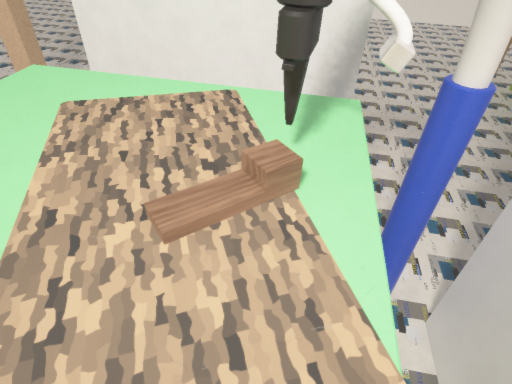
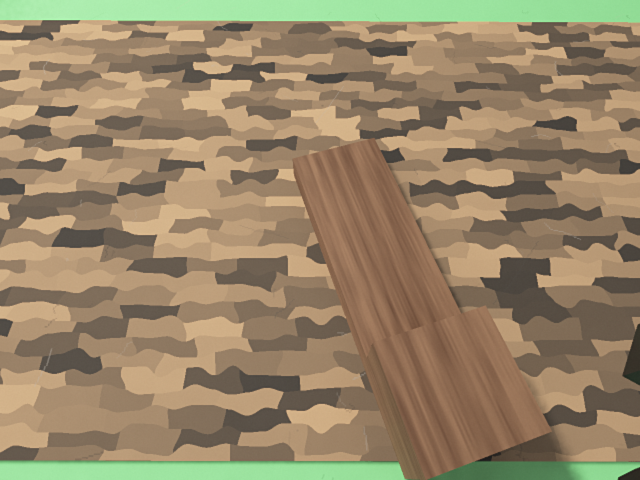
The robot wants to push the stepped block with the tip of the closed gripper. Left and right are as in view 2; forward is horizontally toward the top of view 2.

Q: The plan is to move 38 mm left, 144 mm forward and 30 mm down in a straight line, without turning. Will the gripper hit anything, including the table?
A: No.
